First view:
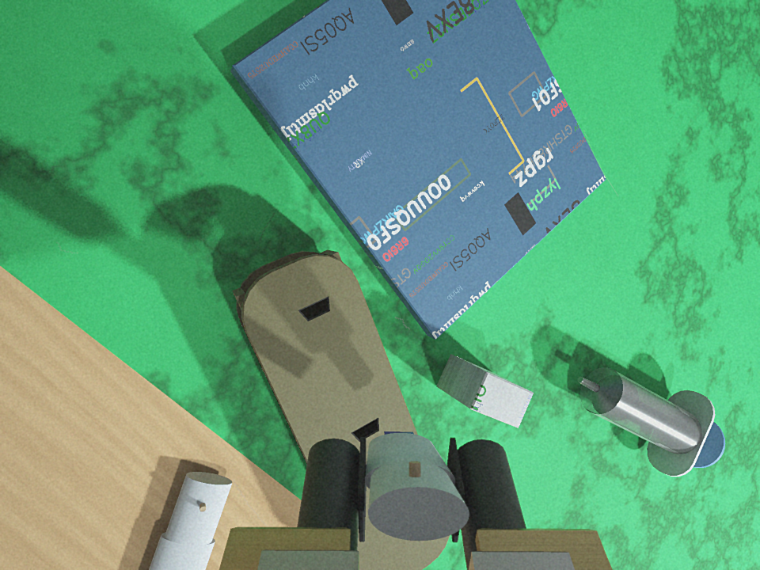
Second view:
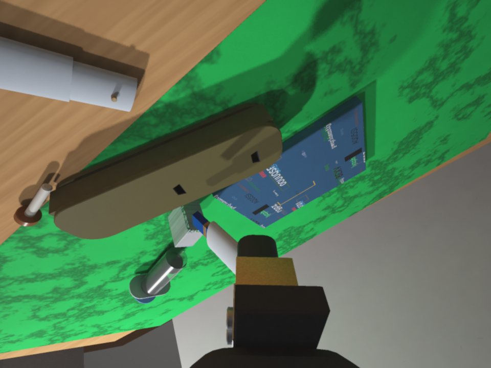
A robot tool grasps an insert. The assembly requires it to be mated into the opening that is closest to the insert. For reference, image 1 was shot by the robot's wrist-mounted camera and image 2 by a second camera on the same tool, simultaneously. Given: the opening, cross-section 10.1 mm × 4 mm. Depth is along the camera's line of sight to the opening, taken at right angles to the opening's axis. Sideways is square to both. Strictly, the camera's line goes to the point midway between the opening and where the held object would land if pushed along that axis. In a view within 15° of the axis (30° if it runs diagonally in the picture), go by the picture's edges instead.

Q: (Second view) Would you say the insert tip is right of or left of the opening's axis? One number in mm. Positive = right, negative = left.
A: 4.0
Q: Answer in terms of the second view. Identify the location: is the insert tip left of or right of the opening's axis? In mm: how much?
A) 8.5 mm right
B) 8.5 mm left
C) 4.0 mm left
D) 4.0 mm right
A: D
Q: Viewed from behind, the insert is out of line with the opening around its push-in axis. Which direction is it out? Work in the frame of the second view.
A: Clockwise
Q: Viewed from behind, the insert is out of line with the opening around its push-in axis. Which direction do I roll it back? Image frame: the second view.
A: Counterclockwise
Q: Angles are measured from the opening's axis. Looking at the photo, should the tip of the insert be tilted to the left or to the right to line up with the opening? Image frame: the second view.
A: To the right.
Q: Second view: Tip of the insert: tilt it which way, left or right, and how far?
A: 20° to the right
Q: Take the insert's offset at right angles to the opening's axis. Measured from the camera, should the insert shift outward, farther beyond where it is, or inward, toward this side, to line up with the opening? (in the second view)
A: Inward
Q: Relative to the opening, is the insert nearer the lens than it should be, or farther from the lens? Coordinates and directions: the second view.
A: Farther
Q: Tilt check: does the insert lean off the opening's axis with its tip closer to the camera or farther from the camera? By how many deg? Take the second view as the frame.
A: Farther, 19 degrees
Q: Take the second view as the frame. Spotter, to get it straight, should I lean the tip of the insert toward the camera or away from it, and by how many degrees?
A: Toward the camera, 19°
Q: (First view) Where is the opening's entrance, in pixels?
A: (367, 430)
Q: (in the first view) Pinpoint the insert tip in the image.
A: (398, 437)
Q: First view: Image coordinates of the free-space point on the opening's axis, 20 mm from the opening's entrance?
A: (388, 455)
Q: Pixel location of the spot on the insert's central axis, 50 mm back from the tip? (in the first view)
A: (407, 470)
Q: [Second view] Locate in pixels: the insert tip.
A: (195, 218)
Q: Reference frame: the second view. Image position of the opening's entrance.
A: (179, 190)
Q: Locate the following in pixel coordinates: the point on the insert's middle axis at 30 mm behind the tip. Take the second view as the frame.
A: (227, 249)
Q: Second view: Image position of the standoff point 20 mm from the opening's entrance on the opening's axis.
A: (187, 219)
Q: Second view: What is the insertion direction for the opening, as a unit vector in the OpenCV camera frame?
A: [-0.36, -0.76, 0.54]
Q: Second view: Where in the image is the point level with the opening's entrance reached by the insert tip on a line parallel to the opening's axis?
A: (187, 192)
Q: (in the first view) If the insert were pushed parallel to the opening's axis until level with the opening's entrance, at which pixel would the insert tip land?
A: (378, 416)
